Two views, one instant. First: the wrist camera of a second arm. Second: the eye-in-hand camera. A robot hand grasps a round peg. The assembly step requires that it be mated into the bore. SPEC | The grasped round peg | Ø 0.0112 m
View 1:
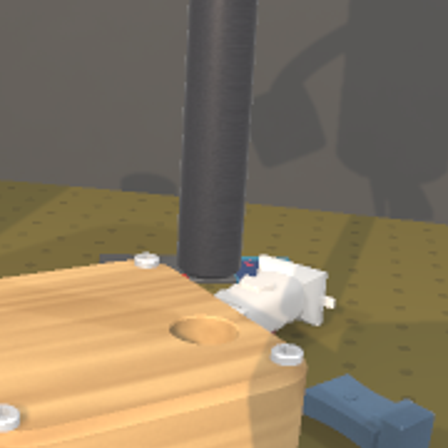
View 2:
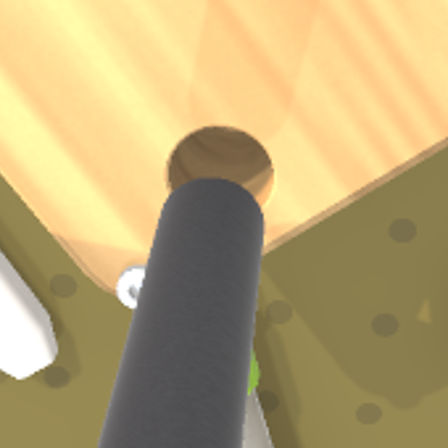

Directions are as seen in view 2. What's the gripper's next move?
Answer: It's lined up and straight, so push it straight in.
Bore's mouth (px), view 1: (204, 329)
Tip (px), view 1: (208, 270)
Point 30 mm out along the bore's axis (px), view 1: (214, 164)
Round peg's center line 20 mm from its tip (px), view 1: (214, 157)
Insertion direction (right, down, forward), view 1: [-0.05, 0.94, 0.33]
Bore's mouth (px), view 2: (221, 176)
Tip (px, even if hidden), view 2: (212, 221)
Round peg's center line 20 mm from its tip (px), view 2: (194, 318)
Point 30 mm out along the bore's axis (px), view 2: (196, 311)
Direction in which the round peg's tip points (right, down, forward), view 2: [-0.01, -0.39, 0.92]
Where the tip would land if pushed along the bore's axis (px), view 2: (221, 176)
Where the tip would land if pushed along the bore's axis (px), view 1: (204, 329)
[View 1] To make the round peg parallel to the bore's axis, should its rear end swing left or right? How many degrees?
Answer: 0°
